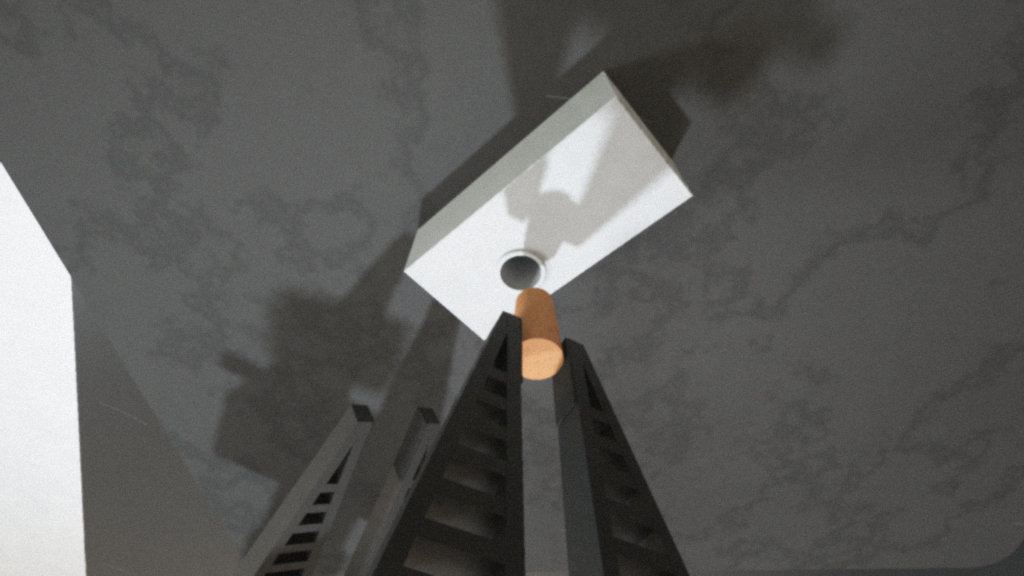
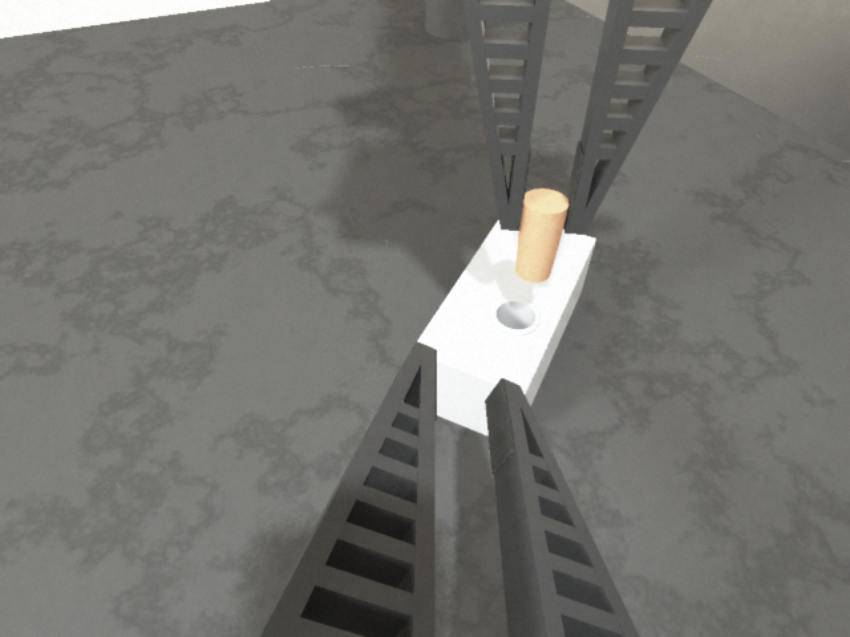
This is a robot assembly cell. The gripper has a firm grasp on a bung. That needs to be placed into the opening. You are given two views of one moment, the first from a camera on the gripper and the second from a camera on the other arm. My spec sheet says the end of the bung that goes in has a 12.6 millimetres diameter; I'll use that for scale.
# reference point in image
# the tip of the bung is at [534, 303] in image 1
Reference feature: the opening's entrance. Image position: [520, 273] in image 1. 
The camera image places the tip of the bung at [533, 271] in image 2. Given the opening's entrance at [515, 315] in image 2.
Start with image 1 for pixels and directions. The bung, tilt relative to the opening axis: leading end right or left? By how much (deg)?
1 deg left
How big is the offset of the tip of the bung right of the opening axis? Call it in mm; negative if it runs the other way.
4
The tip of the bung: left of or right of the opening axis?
Right
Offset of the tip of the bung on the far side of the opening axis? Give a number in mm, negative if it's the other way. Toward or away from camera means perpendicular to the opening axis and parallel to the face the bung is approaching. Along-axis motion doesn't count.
-1
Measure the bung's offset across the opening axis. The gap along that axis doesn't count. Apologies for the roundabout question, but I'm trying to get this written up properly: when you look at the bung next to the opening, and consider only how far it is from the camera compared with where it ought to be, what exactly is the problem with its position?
It's too close to the camera
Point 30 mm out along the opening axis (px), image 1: [520, 332]
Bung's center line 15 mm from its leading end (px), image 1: [535, 333]
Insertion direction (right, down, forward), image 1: [0.03, -0.56, 0.83]
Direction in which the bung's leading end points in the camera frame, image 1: [0.02, -0.52, 0.85]
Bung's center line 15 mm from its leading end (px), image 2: [539, 232]
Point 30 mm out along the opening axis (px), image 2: [528, 244]
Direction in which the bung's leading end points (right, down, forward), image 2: [-0.02, 0.73, 0.69]
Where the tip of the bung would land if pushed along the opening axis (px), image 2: [525, 310]
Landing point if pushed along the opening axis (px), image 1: [533, 271]
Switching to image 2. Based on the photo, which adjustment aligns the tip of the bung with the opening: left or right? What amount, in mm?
3 mm left
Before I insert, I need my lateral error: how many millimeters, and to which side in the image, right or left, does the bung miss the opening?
3 mm, right
